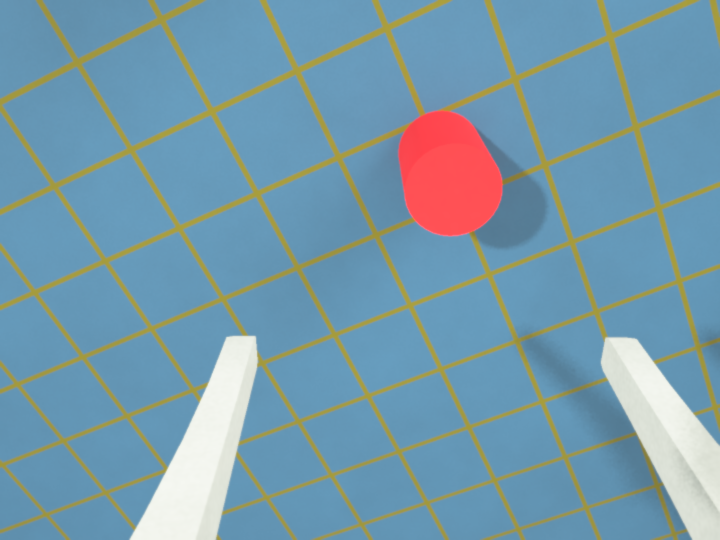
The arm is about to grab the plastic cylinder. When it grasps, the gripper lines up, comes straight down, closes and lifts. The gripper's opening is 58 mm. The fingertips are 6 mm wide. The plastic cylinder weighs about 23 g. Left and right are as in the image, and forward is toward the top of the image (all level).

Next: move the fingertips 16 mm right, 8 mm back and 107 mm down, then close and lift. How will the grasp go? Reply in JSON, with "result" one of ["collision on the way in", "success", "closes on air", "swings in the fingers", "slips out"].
{"result": "success"}

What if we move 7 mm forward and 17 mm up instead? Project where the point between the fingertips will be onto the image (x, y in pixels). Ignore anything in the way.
(442, 373)

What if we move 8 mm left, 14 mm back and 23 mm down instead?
(376, 345)

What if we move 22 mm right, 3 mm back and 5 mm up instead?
(567, 384)

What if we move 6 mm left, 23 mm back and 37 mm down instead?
(387, 347)
